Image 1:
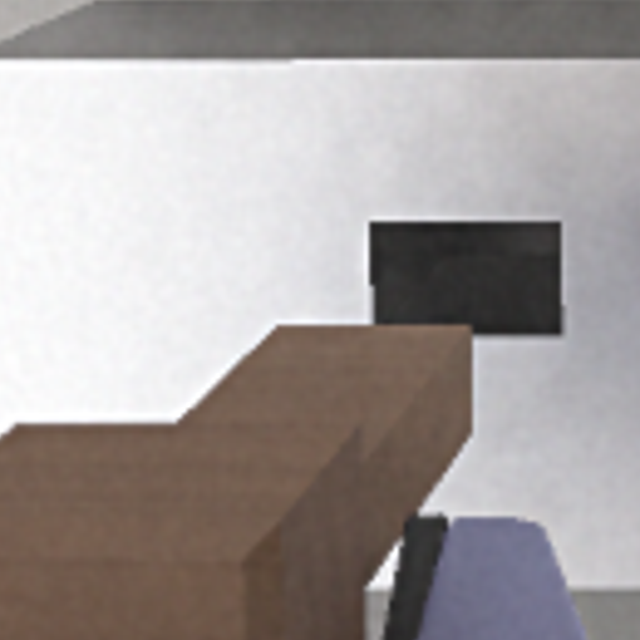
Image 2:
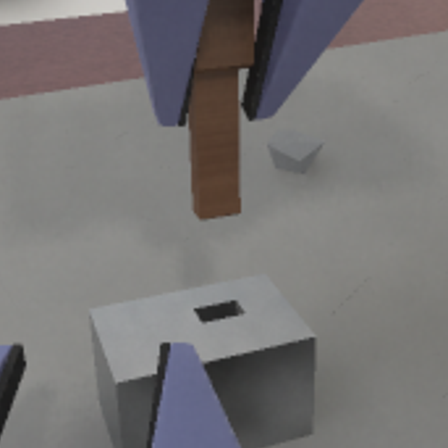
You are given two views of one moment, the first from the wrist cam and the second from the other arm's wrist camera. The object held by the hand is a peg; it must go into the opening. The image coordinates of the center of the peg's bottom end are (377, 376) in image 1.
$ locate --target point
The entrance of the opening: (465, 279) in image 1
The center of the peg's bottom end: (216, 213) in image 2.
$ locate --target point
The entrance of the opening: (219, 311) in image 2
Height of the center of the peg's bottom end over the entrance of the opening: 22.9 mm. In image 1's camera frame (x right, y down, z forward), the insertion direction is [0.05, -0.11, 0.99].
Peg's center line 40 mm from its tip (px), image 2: (211, 13)
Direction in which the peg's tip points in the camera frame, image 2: [0.01, 0.91, 0.42]
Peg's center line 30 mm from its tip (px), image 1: (206, 577)
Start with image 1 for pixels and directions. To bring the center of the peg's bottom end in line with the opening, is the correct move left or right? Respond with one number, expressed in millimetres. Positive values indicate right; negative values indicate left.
-0.2
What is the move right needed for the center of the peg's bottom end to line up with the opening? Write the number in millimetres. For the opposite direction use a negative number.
-0.2
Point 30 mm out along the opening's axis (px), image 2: (215, 182)
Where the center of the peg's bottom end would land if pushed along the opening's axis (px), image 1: (469, 269)
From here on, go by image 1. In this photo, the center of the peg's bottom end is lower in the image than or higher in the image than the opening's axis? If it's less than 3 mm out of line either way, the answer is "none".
none
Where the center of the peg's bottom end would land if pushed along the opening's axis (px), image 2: (219, 310)
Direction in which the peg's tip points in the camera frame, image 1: [0.05, -0.11, 0.99]
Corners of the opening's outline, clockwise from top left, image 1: (368, 221), (560, 221), (563, 337), (371, 337)
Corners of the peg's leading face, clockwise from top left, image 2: (195, 212), (231, 206), (237, 214), (201, 220)
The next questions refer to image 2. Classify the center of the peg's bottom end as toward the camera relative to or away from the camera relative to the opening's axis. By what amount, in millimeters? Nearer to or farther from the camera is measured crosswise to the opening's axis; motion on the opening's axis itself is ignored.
Away, 0.5 mm
